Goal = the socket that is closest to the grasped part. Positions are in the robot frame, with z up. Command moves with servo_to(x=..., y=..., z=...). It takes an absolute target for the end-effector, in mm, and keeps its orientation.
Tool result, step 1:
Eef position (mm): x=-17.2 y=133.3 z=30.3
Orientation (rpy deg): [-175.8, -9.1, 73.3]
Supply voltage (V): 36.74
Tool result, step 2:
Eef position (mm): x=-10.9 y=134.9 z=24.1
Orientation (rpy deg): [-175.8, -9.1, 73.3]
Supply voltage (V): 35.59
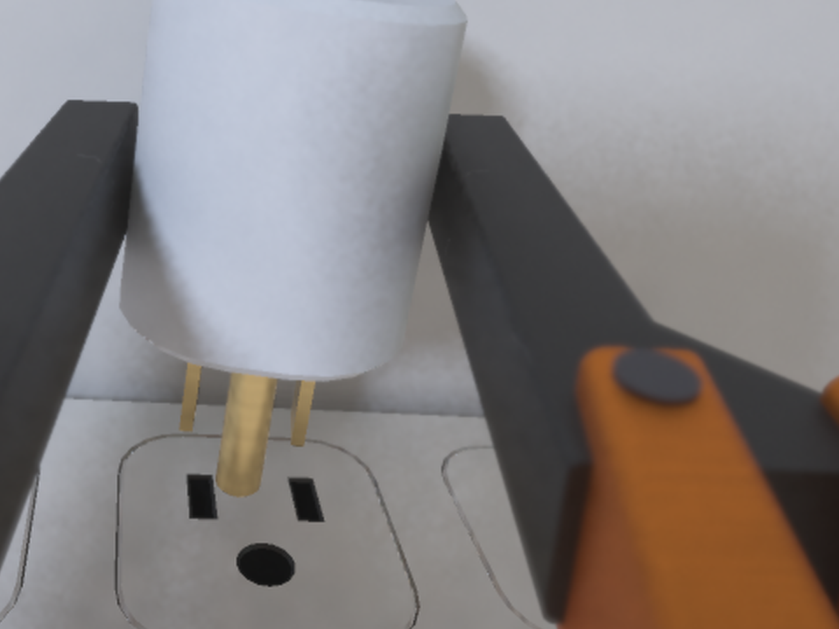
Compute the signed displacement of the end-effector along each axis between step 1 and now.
x=6.3 y=1.6 z=-6.2
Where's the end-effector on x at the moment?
-10.9 mm
